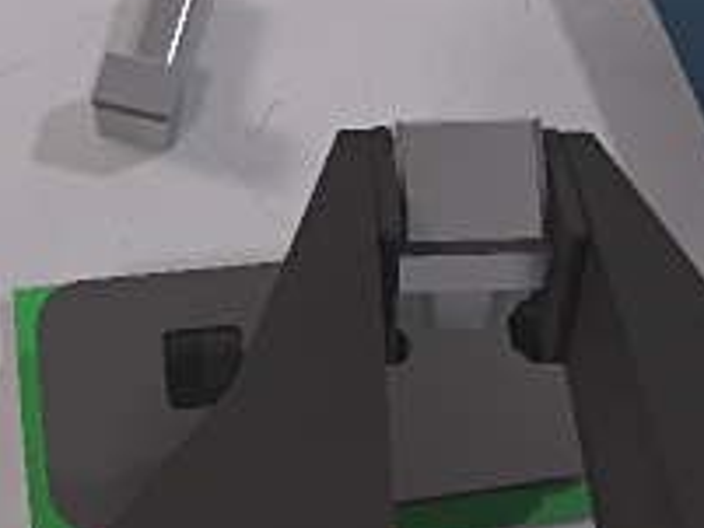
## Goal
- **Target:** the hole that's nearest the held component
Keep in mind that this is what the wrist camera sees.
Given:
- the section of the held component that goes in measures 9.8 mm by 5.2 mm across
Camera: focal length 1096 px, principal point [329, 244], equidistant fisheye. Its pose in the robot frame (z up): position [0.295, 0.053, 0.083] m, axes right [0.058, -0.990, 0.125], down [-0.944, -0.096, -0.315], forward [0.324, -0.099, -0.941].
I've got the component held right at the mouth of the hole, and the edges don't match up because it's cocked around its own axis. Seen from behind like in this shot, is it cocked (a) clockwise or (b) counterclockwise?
a

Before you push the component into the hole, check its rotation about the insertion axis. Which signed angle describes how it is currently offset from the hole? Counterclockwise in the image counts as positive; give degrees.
-8°

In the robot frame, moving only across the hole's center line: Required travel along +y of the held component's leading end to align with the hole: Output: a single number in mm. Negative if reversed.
4.1

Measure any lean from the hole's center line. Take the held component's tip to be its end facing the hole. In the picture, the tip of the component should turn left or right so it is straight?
left

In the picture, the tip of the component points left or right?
right

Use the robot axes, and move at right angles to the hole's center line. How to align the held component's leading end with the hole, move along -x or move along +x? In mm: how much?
+x, 2.2 mm

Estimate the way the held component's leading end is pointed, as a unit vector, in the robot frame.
[-0.07, -0.20, -0.98]

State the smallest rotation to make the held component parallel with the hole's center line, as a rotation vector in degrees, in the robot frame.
[11, -4, 0]

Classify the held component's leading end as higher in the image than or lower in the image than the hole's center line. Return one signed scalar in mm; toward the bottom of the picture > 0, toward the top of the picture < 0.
2.4

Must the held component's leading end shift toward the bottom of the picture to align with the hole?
no

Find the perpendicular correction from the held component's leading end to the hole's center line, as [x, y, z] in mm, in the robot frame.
[2.2, 4.1, 0.0]

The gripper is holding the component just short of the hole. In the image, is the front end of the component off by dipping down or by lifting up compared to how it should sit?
down

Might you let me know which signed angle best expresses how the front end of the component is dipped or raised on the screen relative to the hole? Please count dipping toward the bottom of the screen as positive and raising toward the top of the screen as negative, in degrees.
+4°

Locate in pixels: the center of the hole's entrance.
[378, 348]

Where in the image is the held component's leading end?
[456, 308]

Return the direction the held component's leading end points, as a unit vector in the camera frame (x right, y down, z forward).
[0.07, 0.39, 0.92]

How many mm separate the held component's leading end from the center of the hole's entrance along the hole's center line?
31.8 mm

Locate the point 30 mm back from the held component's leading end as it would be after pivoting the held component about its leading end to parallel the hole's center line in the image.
[532, 223]

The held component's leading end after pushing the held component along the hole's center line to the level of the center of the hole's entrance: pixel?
[405, 365]

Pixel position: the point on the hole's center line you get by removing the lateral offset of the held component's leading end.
[423, 287]

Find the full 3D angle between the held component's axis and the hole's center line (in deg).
12 degrees

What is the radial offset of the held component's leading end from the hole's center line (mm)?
4.6 mm
